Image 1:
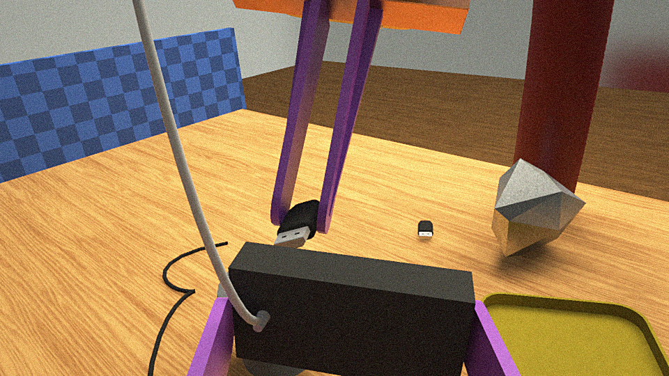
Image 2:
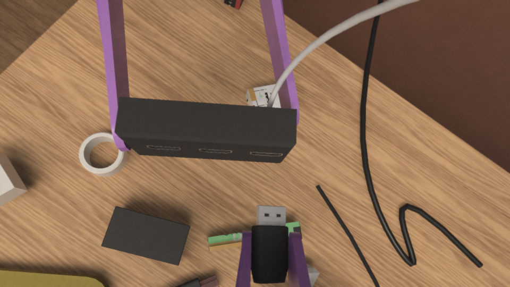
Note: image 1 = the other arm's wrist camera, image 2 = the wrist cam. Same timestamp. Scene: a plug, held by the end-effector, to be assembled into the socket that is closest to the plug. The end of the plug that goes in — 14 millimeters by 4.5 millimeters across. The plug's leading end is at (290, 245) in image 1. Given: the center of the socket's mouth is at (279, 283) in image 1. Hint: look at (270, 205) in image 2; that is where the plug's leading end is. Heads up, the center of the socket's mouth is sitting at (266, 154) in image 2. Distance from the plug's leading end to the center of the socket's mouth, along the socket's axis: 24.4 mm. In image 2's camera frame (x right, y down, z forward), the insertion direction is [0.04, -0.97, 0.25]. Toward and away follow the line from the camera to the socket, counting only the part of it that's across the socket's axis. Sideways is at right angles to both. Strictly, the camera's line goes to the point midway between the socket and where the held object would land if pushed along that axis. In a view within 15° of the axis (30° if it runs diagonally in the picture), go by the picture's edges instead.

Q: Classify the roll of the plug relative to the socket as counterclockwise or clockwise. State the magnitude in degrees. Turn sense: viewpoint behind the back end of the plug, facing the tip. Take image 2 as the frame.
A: 23° clockwise
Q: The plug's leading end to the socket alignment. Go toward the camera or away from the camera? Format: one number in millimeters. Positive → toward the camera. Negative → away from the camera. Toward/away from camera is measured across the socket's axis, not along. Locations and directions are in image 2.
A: -1
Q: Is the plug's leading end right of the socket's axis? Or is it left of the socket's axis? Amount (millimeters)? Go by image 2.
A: 3 mm right
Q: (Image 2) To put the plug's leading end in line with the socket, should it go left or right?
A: Left
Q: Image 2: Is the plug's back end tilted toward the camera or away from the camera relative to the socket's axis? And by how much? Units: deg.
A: 1° away
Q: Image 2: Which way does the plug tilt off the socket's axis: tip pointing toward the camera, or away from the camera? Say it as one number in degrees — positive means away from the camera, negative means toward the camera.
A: -1
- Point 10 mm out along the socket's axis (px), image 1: (286, 267)
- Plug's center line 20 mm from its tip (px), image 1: (301, 221)
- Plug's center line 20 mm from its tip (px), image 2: (269, 251)
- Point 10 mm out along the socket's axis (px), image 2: (265, 174)
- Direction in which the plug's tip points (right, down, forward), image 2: [0.02, -0.97, 0.24]
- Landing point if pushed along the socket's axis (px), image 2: (272, 154)
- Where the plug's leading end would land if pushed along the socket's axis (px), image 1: (271, 280)
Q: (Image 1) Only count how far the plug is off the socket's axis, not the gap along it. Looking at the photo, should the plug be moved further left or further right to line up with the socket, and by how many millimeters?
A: Further right, 3 mm
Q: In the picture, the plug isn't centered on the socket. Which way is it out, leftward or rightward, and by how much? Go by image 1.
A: Leftward, 3 mm
